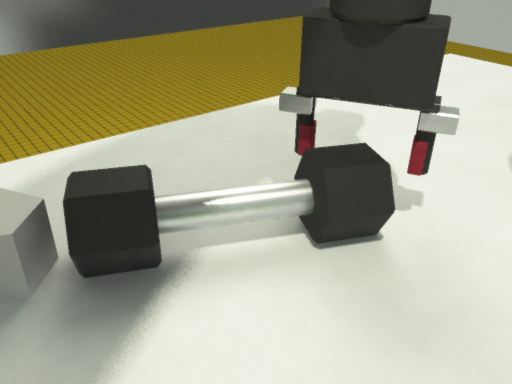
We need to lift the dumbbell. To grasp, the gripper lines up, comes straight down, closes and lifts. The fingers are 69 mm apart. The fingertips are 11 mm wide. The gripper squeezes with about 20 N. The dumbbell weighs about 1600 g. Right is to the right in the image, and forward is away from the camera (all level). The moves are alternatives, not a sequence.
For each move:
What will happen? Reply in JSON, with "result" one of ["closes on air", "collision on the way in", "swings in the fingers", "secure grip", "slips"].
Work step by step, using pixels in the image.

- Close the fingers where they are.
Open fingertips: [312, 153] and [407, 169]
Their height above the table: 38 mm
Way in: clear.
The fingers overlap it by 16 mm from their tips.
They meet a corner or a slope.
That's too steep for friction to hold.
Answer: {"result": "slips"}

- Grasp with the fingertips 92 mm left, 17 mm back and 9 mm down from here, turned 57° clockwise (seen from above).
Open fingertips: [223, 161] and [238, 207]
Their height above the table: 29 mm
Way in: a finger hits the dumbbell at [229, 196].
Answer: {"result": "collision on the way in"}
